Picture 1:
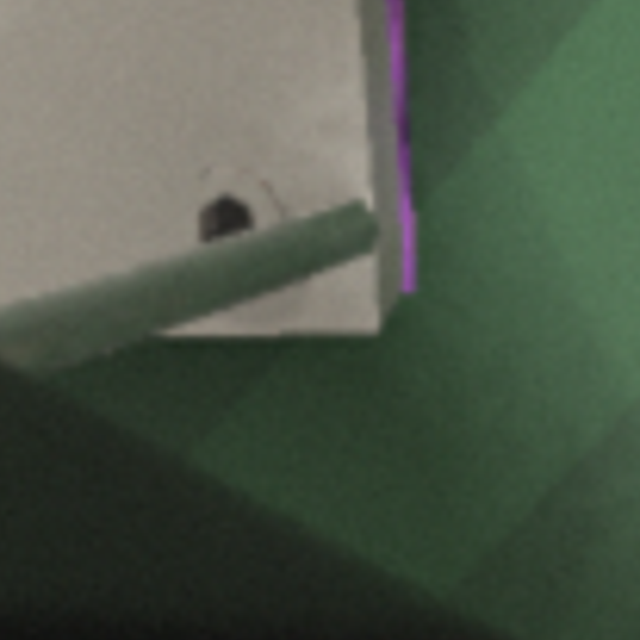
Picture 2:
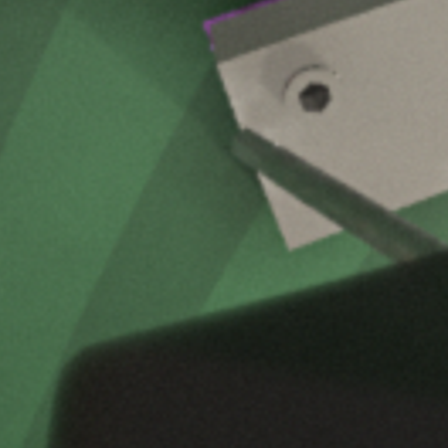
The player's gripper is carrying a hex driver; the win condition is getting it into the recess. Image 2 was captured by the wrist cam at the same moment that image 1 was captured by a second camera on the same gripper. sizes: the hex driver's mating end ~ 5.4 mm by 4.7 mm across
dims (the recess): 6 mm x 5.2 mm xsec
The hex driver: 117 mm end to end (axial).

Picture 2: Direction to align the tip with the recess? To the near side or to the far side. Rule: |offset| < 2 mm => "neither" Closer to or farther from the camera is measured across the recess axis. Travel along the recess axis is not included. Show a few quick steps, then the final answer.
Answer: Picture 2: tip at [245, 143], recess at [315, 97]
Picture 1: tip at [356, 227], recess at [226, 225]
Let g be the gap along the axis, d the offset away from picture 2's camera, and s the offset to the right in picture 2
s ≈ -13.1 mm
In picture 2 it looks 2.3 mm out along the axis: 0.44 g + 0.9 d + 0.08 s = 2.3
In picture 1 it looks -8.4 mm out along the axis: 0.3 g - 0.61 d + 0.74 s = -8.4
Solving: g = 6.0 mm, d = 0.8 mm
Answer: neither
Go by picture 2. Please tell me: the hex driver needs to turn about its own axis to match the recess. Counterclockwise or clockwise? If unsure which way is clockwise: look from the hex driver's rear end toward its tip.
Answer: counterclockwise
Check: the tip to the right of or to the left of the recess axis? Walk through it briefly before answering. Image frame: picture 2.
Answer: Tip at [245, 143], recess at [315, 97]
Gap along the axis ≈ 5.9 mm
Pushed straight in, it lands at [241, 127]
Its miss has a component of 79.2 px left
Scale that way ≈ 6.03 px/mm
Offset = 79.2 / 6.03 = 13.1 mm
Answer: left
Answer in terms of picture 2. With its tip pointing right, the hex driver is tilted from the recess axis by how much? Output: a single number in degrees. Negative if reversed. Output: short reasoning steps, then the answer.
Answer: Tip at [245, 143]
30 mm back along its center line: [347, 208]
If it were straight, that would be at [270, 243]
The difference has a component of 84.0 px right
At about 7.34 px/mm, that's 84.0 / 7.34 = 11.4 mm
Its rear end leans asin(11.4 / 30) = 22° that way, so its tip points left
Answer: -22
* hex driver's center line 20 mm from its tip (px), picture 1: [223, 273]
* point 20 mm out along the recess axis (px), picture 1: [171, 273]
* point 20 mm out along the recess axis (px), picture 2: [337, 152]
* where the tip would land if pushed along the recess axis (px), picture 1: [366, 214]
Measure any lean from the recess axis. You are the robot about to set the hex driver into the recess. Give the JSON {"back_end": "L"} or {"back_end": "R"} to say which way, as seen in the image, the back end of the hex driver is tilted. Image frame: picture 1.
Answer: {"back_end": "L"}
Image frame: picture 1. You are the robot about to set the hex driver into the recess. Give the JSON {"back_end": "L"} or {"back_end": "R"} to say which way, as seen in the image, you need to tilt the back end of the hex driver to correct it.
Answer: {"back_end": "R"}
